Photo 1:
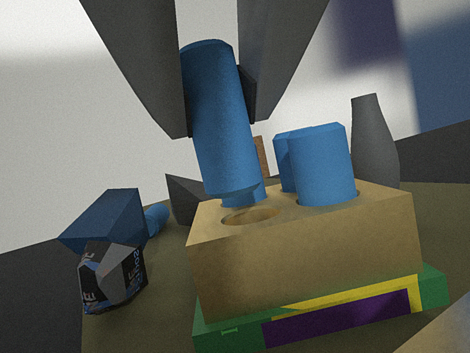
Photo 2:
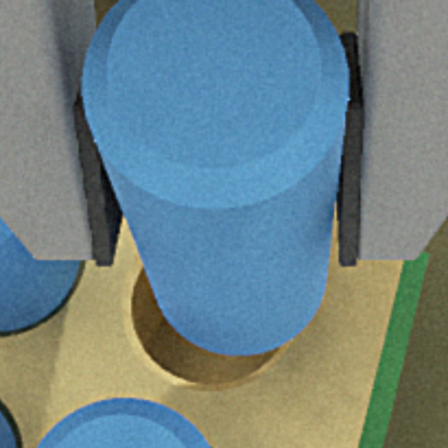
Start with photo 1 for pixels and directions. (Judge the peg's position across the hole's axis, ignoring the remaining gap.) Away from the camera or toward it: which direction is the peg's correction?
Away from the camera.
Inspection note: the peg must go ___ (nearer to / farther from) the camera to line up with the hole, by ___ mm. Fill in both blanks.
Farther from, 1.4 mm
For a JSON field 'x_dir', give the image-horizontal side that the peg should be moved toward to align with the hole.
right
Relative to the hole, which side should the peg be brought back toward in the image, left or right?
Right
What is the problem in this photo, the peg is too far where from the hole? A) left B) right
A
